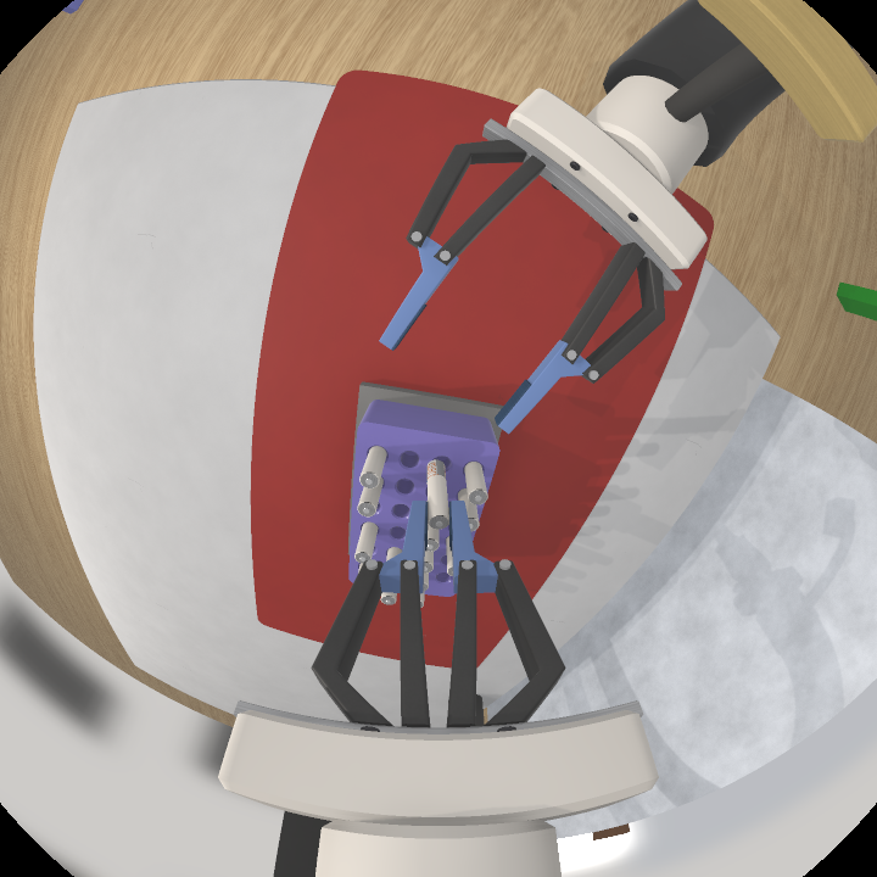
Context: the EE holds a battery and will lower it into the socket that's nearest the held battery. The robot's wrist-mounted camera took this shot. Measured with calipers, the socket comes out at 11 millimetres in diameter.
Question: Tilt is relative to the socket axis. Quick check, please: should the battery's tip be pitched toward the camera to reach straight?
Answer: No
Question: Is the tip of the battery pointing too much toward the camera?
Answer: Yes
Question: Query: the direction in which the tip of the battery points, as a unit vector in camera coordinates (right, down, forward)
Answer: [-0.04, -0.56, 0.83]
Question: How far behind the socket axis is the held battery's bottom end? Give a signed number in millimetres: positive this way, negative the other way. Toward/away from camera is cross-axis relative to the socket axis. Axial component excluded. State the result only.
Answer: -0.8
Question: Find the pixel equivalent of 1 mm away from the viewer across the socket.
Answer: 1.5
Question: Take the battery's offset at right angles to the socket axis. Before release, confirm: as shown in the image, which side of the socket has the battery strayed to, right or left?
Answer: Left
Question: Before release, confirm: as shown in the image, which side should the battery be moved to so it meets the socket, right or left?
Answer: Right
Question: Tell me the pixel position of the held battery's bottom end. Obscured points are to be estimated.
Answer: (435, 466)
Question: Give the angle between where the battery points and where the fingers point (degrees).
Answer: 9
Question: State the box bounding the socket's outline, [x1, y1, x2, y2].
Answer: [432, 457, 451, 473]
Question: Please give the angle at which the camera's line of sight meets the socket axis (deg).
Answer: 30
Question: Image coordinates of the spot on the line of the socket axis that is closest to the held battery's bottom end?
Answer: (441, 467)
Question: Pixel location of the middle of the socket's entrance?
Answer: (441, 465)
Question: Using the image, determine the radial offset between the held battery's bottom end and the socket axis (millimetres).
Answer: 3.6
